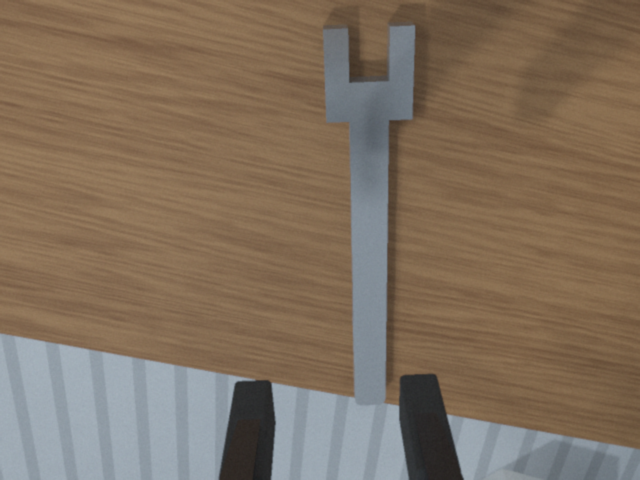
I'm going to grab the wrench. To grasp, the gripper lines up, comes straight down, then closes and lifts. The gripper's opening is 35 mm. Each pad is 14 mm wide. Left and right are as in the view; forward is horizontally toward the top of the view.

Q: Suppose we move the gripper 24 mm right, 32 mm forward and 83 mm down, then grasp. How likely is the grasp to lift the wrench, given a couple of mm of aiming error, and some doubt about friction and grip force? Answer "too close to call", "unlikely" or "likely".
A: too close to call
